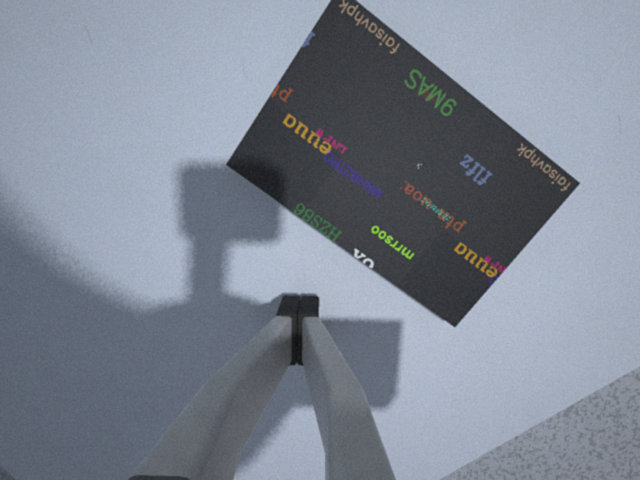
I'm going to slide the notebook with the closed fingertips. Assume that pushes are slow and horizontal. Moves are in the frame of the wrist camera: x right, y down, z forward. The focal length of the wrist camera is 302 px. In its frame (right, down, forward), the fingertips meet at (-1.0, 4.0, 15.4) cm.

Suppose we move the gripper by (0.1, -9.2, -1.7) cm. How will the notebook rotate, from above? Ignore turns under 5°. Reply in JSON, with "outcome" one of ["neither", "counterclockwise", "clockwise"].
{"outcome": "clockwise"}

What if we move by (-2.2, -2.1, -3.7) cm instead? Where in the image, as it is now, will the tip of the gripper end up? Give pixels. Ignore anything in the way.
(237, 290)
